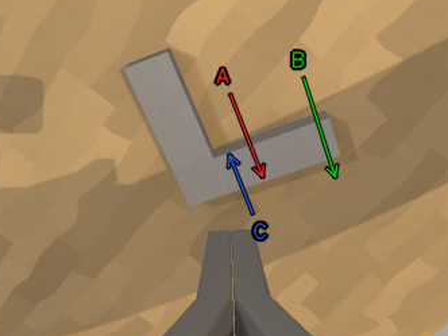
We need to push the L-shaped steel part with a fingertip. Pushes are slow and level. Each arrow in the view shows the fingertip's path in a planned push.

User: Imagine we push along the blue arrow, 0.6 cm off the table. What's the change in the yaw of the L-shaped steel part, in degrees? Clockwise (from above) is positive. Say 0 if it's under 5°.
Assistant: 0

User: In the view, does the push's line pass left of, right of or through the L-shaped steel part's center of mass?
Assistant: Through it

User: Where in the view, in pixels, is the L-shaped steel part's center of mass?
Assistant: [222, 140]

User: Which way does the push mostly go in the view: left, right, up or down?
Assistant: up
